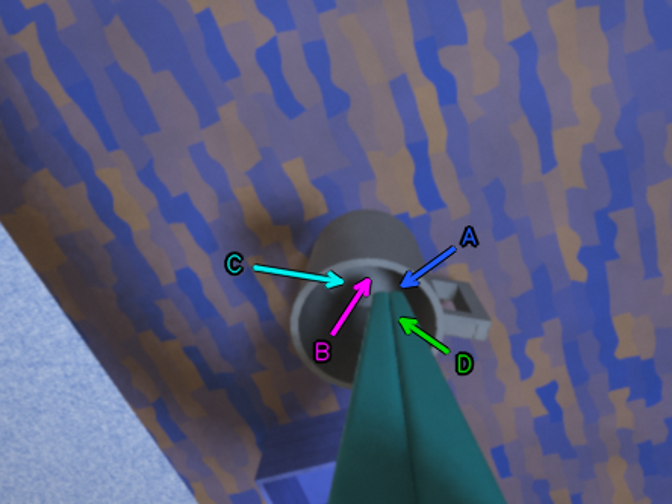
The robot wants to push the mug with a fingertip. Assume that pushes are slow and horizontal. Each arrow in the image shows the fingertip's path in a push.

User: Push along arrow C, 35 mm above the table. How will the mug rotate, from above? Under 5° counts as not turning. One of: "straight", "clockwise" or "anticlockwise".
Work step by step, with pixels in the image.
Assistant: The push goes from [255, 267] to [340, 281].
In the image, it goes mostly right.
The center of mass is at [377, 285].
The push's line passes through the center of mass.
Pushing right, through the center of mass, slides it with almost no turn.
Answer: straight
